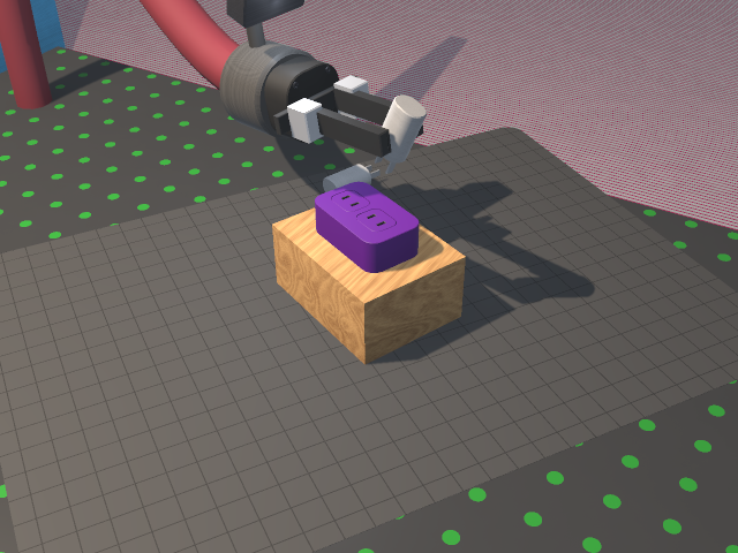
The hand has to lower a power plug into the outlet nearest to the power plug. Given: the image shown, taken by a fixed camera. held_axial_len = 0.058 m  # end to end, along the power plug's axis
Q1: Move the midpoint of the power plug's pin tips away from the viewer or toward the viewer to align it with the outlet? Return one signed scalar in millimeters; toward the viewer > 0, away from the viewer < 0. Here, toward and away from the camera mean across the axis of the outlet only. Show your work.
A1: Tip at [383, 167], outlet at [376, 220]
Gap along the axis ≈ 45.1 mm
Pushed straight in, it lands at [382, 217]
Its miss has a component of 2.5 px away from the viewer
Scale that way ≈ 0.71 px/mm
Offset = 2.5 / 0.71 = 3.5 mm
=> 3.5

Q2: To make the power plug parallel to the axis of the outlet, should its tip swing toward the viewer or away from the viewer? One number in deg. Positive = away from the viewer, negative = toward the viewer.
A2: -7

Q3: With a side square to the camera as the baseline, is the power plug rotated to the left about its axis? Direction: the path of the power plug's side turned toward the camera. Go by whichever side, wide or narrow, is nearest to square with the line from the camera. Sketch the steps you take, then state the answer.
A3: Across its tip, its midline runs from [376, 161] to [389, 173]
Square to the camera, that would run from [374, 163] to [391, 171]
So it's rolled about 32° to the left
=> yes

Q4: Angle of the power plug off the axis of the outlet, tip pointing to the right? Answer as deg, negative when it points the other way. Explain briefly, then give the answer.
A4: Tip at [383, 167]
50 mm back along its center line: [406, 115]
If it were straight, that would be at [383, 107]
The difference has a component of 23.3 px to the right
At about 1.39 px/mm, that's 23.3 / 1.39 = 16.8 mm
Its top leans asin(16.8 / 50) = 20° that way, so its tip points to the left
=> -20

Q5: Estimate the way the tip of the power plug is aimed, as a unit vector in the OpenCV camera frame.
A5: [-0.32, 0.67, 0.67]
